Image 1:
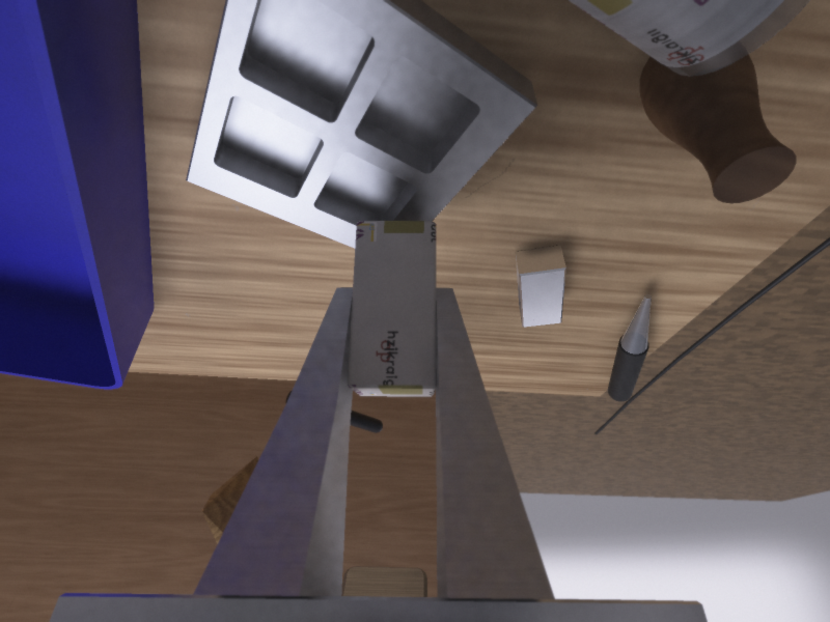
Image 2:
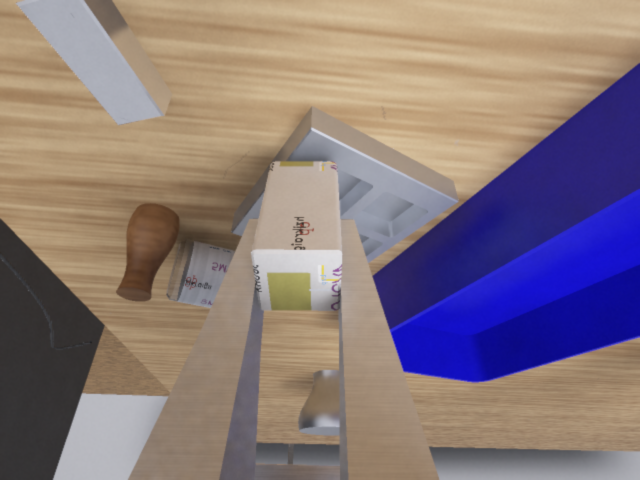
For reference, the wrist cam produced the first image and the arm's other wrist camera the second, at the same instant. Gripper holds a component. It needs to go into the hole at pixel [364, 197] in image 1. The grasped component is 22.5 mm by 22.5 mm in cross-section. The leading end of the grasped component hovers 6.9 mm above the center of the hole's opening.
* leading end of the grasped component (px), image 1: (398, 237)
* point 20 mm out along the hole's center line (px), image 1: (358, 248)
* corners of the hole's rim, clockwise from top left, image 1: (344, 149), (419, 188), (380, 236), (311, 206)
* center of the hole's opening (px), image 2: (331, 192)
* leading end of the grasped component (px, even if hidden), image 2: (304, 189)
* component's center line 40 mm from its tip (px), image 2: (299, 266)
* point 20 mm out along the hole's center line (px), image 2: (332, 235)
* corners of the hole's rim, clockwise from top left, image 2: (322, 161), (375, 186), (339, 217), (290, 198)
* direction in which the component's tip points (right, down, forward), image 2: [0.01, -0.63, 0.77]
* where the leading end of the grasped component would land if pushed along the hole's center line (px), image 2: (305, 174)
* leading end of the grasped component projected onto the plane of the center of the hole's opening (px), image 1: (398, 221)
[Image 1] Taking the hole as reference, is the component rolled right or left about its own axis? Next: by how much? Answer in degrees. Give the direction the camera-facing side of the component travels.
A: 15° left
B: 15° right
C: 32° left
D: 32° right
C
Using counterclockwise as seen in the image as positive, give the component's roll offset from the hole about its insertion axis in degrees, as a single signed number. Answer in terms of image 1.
32
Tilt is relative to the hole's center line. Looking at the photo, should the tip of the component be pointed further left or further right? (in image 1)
It should be pointed further right.
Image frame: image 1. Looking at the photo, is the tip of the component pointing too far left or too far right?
It's pointing too far left.
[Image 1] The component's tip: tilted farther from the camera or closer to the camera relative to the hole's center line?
closer
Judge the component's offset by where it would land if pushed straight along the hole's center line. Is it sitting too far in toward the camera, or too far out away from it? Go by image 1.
Too far out away from it
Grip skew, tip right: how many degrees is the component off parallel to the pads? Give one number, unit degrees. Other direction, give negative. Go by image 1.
0
